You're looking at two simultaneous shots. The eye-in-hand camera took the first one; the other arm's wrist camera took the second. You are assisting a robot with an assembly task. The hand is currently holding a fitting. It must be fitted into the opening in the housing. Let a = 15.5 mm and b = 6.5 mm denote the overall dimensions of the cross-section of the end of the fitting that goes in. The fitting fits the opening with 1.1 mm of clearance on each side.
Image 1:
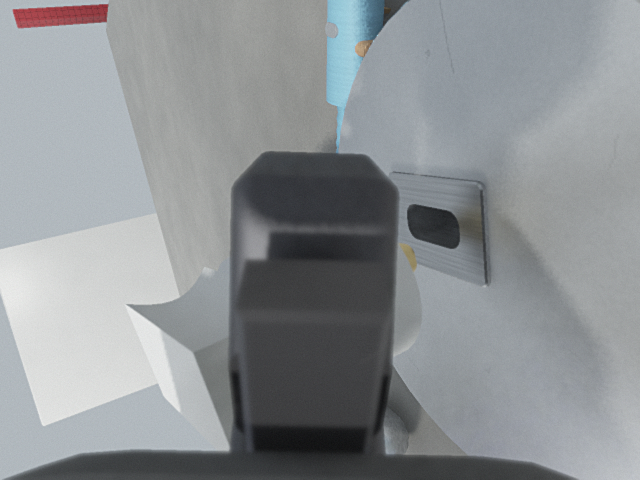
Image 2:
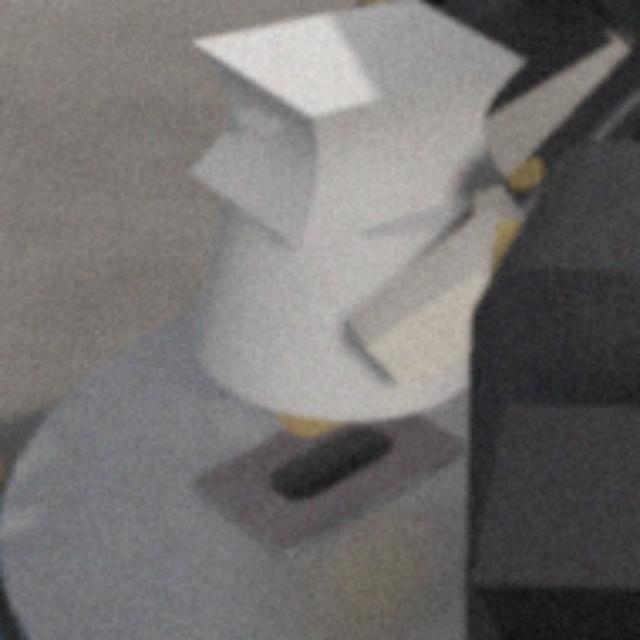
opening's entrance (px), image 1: [431, 225]
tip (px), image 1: [390, 254]
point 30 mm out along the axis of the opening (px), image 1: [313, 262]
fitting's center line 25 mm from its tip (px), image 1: [300, 306]
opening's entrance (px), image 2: [331, 462]
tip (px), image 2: [332, 410]
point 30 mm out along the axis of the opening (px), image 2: [300, 276]
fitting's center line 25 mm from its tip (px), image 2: [347, 245]
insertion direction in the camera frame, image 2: [-0.01, 0.82, 0.57]
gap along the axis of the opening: 11.2 mm
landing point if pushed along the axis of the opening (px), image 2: [343, 477]
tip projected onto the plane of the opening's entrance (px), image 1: [430, 240]
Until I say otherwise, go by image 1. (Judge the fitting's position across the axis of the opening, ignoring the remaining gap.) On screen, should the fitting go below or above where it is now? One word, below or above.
above
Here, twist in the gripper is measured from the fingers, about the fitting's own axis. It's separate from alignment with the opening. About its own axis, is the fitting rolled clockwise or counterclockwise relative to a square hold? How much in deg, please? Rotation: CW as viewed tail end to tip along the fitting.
23° counterclockwise
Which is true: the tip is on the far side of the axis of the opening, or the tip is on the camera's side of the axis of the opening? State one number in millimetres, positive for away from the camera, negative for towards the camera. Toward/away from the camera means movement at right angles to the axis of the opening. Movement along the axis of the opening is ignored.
+2.1
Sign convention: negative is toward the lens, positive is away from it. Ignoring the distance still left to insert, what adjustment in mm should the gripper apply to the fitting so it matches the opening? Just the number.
-2.1
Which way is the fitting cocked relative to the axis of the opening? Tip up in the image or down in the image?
up
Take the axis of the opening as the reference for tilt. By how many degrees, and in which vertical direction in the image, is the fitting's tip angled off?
9° up
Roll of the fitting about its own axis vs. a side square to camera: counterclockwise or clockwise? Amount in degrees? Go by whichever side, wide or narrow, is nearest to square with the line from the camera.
27° clockwise
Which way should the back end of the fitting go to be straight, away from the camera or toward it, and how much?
Away from the camera, 7 degrees.
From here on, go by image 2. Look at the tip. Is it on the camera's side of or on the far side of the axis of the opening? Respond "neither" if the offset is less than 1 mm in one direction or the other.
camera's side
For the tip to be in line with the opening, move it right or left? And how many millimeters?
1.3 mm left
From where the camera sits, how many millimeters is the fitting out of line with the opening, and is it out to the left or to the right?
1.3 mm, to the right
